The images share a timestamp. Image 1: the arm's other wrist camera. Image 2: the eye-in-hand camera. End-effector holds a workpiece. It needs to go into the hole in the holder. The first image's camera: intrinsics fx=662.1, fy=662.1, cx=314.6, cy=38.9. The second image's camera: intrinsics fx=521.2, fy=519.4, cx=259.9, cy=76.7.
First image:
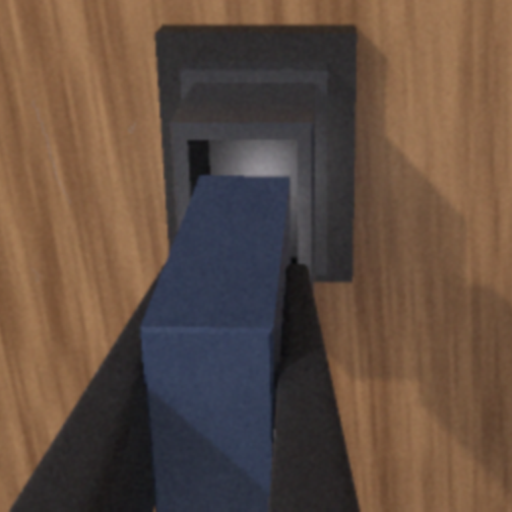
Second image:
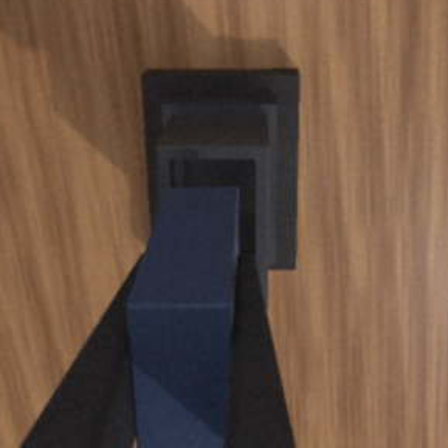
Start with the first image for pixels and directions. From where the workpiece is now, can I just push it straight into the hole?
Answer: Yes. It's lined up and straight, so slide it straight in.
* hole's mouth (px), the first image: (245, 234)
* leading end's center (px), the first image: (247, 261)
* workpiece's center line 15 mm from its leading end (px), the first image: (232, 343)
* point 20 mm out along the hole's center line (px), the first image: (225, 333)
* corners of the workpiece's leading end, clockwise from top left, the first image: (200, 174), (290, 174), (291, 343), (208, 342)
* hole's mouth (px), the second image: (214, 232)
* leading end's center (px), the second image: (204, 255)
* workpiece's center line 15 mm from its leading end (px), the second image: (194, 318)
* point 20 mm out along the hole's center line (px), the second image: (202, 310)
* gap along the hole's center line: 6.7 mm
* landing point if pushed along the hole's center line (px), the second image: (208, 233)
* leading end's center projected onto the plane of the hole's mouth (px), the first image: (252, 233)
